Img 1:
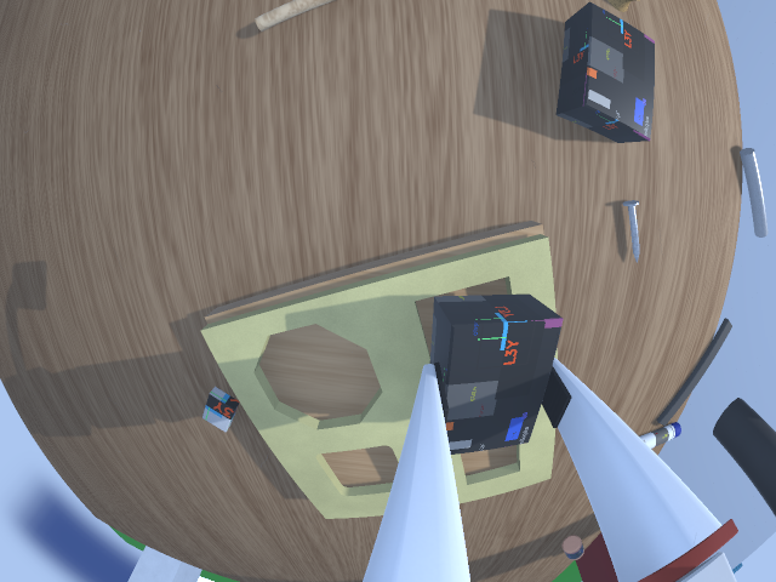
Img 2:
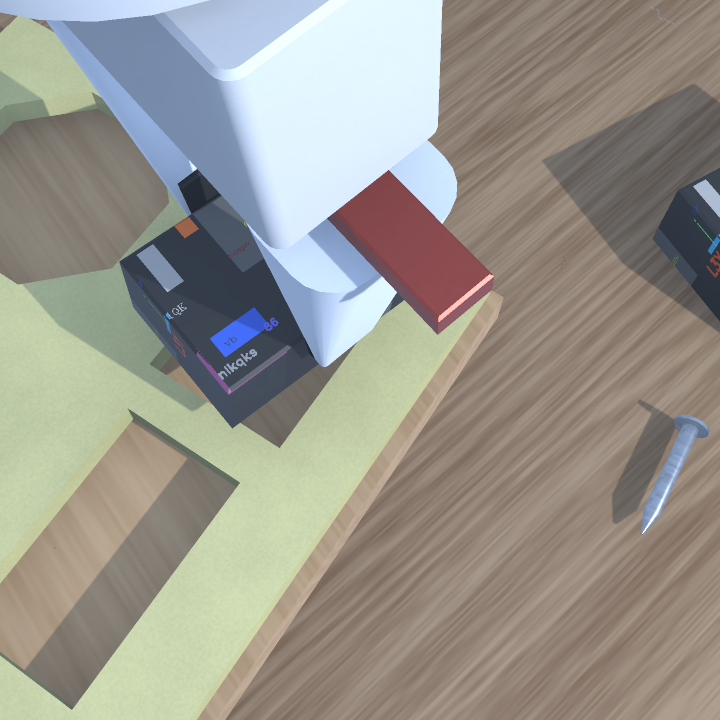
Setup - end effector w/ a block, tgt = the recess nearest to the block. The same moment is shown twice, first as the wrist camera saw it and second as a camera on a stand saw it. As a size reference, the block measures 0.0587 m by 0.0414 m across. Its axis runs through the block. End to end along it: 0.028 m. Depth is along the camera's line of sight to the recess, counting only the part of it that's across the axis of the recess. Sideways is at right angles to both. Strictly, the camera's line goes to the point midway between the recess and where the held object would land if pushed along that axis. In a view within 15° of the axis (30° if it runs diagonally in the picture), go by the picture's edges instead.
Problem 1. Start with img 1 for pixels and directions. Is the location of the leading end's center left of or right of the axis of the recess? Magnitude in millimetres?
Left, 1.2 mm

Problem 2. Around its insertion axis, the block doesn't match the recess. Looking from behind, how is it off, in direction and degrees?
Clockwise by 16°

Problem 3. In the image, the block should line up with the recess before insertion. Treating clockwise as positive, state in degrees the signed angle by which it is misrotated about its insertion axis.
+16°

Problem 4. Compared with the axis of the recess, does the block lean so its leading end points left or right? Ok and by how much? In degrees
Left, 6°

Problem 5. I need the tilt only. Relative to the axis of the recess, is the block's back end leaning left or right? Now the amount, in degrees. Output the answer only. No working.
Right, 6°

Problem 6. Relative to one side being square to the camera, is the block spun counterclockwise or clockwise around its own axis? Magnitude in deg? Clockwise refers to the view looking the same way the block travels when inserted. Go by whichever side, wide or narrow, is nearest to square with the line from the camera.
Clockwise, 34°
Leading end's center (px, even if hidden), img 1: (476, 358)
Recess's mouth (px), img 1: (474, 347)
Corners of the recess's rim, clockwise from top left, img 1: (414, 301), (509, 276), (521, 384), (442, 405)
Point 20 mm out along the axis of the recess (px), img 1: (484, 372)
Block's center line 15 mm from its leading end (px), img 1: (487, 377)
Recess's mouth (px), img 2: (279, 319)
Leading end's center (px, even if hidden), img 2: (273, 303)
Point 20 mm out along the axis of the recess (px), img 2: (274, 284)
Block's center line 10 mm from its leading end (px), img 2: (273, 286)
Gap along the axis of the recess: 8.6 mm
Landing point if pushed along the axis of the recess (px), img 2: (276, 317)
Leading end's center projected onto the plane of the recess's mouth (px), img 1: (472, 348)
